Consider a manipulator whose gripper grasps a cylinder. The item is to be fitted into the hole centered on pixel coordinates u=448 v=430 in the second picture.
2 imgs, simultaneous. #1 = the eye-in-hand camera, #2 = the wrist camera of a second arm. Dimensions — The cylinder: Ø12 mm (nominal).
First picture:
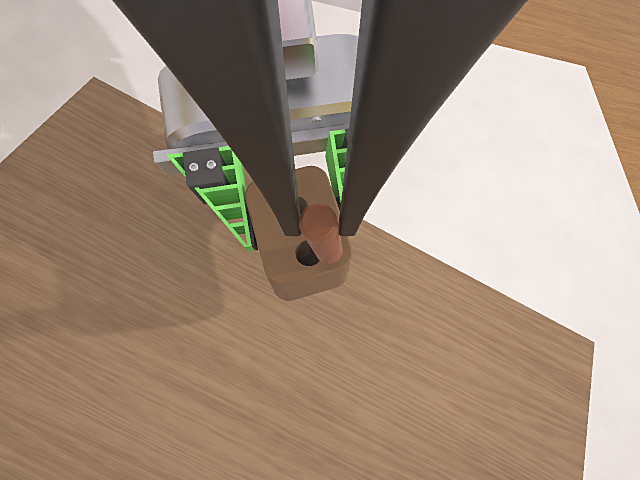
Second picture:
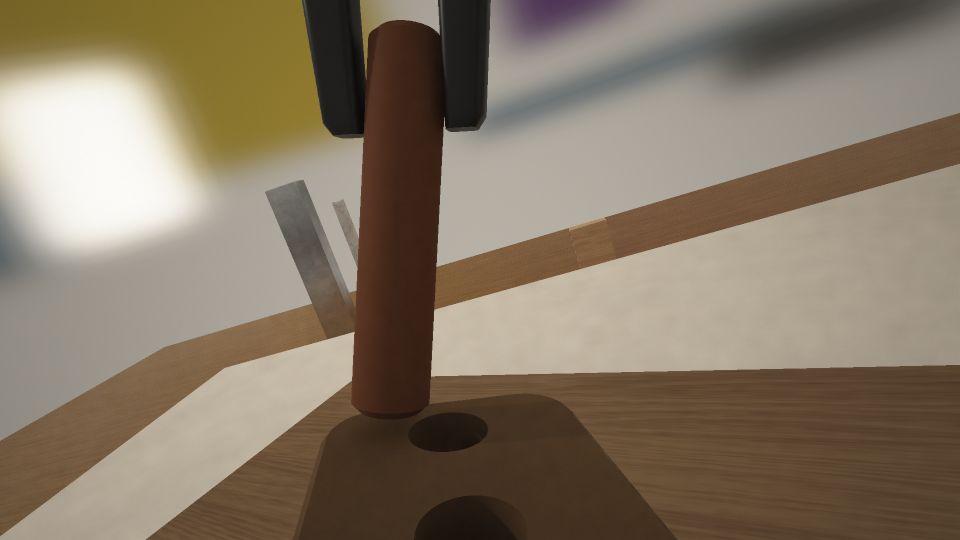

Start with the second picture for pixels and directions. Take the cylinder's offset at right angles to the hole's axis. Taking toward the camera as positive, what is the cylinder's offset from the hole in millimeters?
-2.4 mm
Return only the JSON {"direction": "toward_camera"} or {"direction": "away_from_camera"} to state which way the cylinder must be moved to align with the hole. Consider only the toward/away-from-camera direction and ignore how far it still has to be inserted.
{"direction": "toward_camera"}
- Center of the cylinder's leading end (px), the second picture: (390, 409)
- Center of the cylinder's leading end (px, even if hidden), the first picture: (329, 250)
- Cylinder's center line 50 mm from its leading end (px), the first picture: (319, 226)
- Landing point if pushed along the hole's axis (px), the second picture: (392, 429)
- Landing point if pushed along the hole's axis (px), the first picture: (328, 253)
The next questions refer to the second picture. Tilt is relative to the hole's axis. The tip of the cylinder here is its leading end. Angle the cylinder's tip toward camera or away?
away
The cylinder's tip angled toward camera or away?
toward
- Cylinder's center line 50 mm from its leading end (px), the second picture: (406, 83)
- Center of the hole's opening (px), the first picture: (308, 252)
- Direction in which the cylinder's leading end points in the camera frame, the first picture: [0.08, 0.18, 0.98]
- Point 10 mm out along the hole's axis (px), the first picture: (308, 245)
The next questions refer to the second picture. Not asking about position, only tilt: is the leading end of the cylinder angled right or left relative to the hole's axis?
Left
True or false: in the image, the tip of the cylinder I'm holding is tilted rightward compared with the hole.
False
